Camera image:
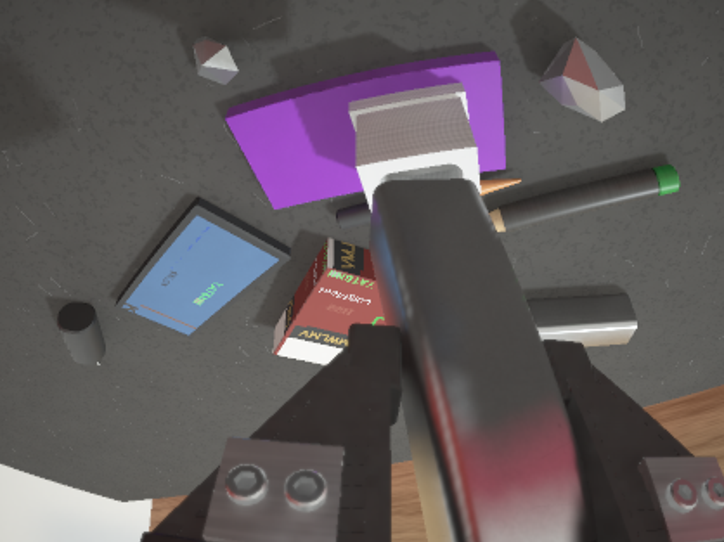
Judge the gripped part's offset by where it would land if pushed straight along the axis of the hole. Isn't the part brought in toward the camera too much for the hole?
Yes
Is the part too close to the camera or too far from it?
Too close
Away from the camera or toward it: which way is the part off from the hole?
toward
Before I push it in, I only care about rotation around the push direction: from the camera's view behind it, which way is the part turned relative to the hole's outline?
Clockwise
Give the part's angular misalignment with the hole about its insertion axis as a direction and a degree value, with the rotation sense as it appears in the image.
clockwise 16 deg
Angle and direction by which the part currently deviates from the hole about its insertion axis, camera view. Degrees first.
16° clockwise
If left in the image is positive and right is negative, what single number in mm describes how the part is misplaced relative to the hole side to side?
+2.1 mm
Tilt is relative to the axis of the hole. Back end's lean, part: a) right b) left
a
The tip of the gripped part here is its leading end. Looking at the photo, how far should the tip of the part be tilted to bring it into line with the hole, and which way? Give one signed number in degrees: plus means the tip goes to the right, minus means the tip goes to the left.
8°
